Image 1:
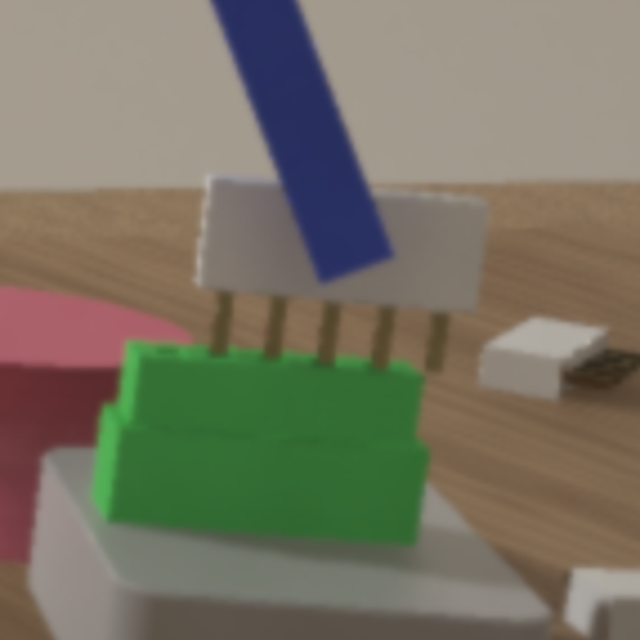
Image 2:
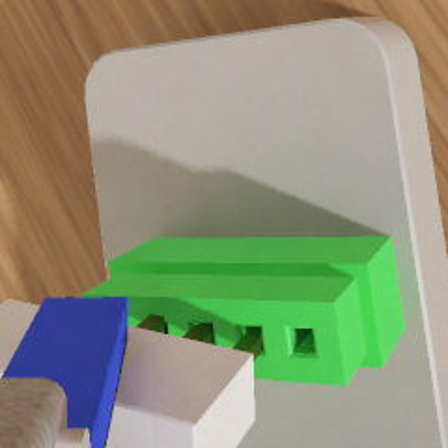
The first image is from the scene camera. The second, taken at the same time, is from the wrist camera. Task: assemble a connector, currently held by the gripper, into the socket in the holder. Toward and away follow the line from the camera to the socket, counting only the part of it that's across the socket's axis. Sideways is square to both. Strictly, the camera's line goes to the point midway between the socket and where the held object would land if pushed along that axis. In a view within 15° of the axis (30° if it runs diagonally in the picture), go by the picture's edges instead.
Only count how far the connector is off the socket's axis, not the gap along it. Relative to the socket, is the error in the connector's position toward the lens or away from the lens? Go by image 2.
Away from the lens
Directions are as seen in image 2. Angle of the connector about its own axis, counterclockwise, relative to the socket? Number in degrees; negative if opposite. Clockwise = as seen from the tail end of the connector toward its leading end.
-8.6
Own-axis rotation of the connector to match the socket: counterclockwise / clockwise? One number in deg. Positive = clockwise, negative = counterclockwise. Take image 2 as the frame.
-8.6
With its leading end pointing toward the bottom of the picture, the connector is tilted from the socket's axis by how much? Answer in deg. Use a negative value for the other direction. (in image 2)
-3.3
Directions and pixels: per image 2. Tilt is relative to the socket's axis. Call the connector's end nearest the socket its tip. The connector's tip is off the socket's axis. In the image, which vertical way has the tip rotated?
Up
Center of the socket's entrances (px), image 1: (274, 358)
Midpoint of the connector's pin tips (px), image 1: (325, 362)
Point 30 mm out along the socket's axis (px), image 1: (301, 165)
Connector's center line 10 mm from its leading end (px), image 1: (333, 297)
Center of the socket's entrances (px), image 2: (202, 336)
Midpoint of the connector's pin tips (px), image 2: (157, 322)
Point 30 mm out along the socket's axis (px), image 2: (83, 437)
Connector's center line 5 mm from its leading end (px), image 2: (140, 337)
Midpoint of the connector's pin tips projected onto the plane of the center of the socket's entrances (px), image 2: (159, 321)
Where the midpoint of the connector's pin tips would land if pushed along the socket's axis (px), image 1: (325, 364)
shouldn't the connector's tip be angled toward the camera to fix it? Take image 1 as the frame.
no
